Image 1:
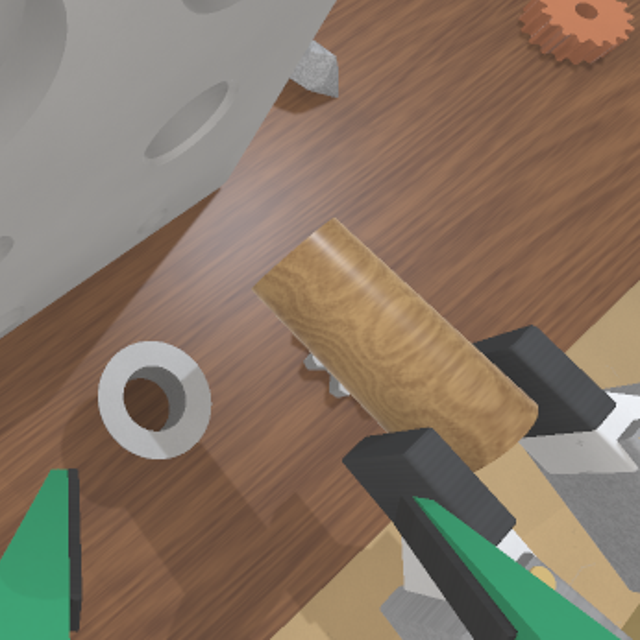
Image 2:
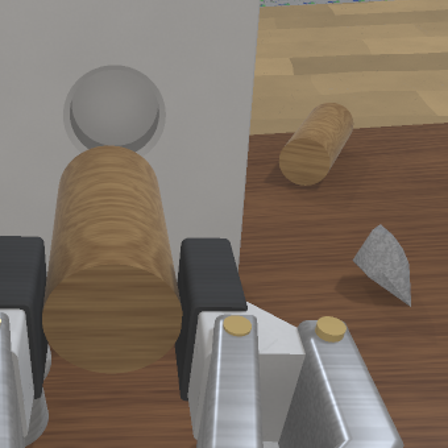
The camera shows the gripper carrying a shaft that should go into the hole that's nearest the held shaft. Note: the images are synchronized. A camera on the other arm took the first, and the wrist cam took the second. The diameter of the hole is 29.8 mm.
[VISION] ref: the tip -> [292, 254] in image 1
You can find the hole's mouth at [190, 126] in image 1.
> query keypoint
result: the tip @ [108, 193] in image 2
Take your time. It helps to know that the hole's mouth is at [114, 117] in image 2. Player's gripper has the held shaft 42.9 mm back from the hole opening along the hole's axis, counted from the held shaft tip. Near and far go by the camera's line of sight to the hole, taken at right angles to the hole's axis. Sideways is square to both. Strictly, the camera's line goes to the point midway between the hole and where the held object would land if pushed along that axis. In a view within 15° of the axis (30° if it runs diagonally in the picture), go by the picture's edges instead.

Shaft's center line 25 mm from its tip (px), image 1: [369, 330]
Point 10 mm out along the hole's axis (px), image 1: [214, 152]
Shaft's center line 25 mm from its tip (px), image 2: [110, 240]
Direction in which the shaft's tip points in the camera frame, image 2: [-0.01, -0.59, 0.81]
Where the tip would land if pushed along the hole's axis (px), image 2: [111, 131]
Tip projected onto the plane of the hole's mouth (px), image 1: [183, 137]
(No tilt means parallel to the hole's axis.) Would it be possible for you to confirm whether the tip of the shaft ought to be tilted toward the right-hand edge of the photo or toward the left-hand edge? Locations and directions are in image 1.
It ought to be tilted toward the right-hand edge.
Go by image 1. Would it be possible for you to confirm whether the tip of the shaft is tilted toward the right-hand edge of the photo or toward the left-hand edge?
It is tilted toward the left-hand edge.
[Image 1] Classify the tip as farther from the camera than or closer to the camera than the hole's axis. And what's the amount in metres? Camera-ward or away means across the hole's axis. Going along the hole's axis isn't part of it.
0.003 m farther
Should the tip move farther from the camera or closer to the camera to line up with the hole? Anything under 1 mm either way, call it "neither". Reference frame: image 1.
Closer
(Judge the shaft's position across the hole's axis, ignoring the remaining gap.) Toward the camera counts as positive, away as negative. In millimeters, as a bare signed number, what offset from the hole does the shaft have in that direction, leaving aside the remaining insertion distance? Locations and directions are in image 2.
-5
